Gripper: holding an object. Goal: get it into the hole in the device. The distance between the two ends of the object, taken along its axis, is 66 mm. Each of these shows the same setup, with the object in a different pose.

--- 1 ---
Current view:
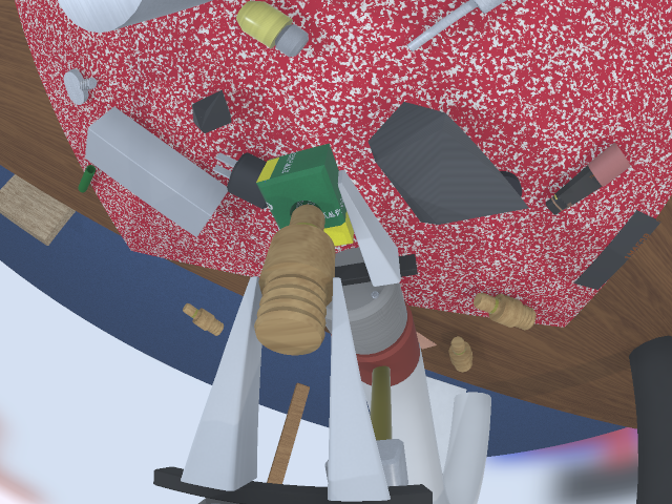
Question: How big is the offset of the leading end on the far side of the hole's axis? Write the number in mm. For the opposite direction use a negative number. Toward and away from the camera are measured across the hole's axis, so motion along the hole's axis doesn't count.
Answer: -1.1

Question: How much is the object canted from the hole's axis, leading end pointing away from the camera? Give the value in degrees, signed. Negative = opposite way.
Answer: 1.9
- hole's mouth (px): (306, 214)

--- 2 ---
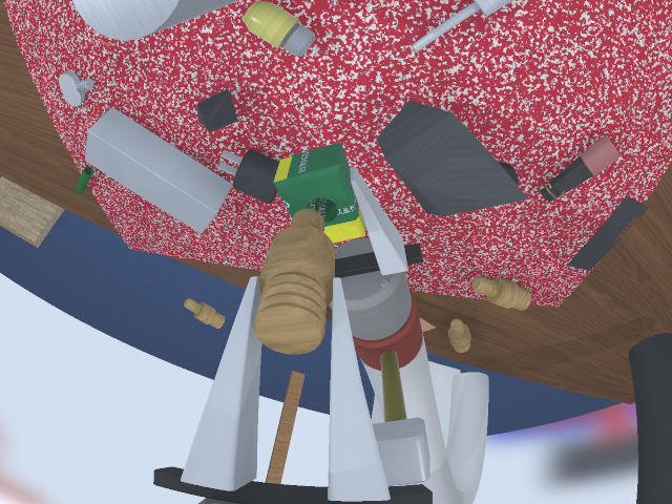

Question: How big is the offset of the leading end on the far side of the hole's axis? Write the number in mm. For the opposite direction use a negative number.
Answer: -1.3

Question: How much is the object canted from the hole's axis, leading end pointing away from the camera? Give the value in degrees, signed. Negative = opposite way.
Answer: 7.2
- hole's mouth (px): (322, 210)

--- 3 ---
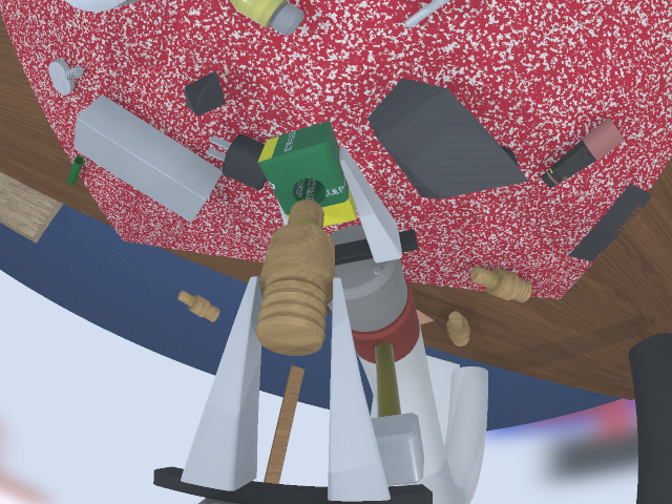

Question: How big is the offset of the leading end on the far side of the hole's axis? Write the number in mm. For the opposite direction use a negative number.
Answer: 4.6

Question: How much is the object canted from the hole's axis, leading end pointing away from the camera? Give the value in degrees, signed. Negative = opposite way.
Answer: 0.4
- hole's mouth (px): (309, 192)

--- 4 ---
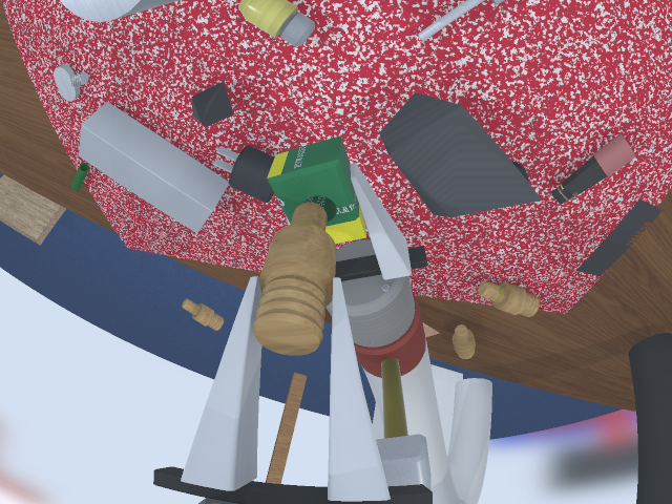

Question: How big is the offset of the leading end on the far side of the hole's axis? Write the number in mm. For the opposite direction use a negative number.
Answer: 2.7

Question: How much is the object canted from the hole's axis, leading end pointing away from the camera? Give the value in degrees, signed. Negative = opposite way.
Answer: 1.4
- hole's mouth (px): (319, 209)

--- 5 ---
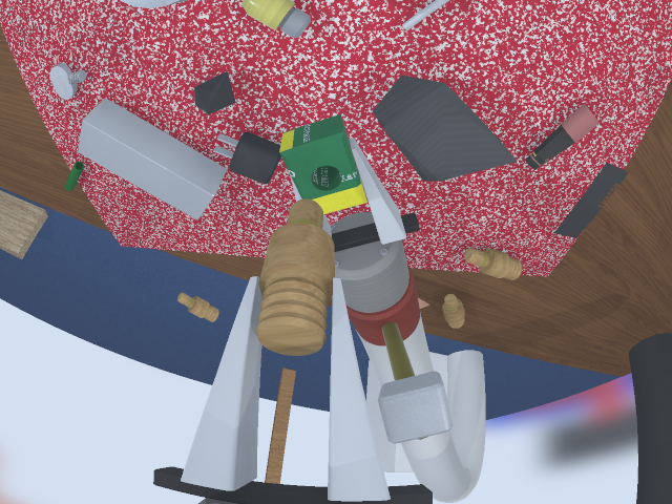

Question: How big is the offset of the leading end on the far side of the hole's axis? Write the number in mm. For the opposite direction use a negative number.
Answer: 0.2

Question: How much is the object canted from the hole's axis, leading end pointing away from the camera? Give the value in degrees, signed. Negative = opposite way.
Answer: -0.3
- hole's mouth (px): (326, 178)

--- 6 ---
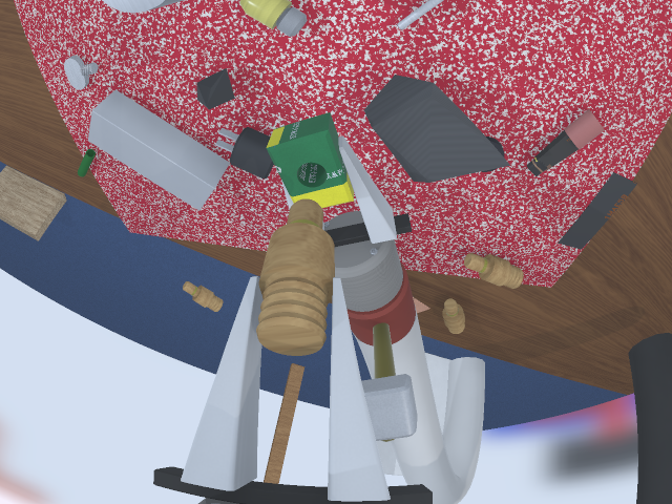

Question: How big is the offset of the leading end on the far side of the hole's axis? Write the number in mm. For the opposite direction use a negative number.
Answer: 0.0

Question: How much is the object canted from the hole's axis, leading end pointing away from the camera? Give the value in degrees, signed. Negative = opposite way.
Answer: 0.0
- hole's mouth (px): (311, 175)

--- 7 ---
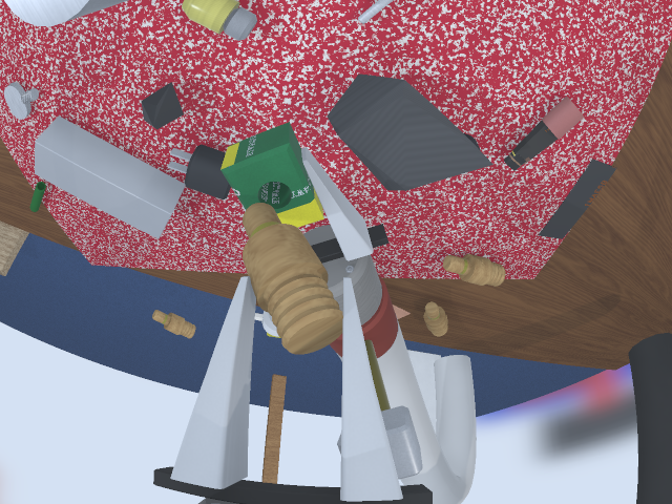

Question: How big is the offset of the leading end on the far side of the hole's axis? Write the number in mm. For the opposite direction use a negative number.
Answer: 5.4
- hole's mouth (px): (274, 195)

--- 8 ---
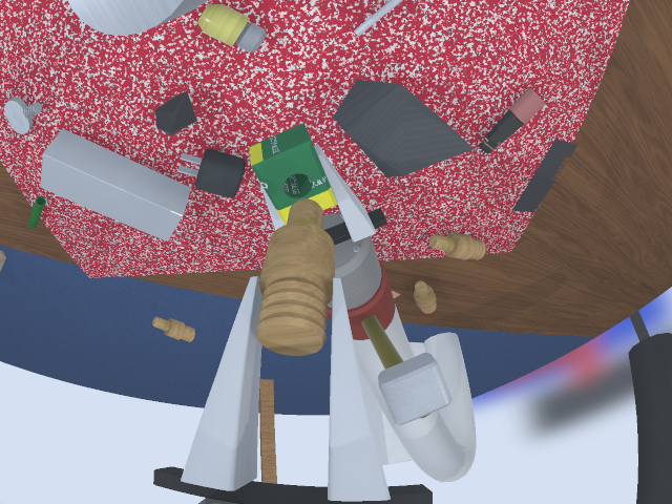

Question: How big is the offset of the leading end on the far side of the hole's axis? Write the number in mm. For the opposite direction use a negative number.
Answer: -6.4
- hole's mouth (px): (297, 186)
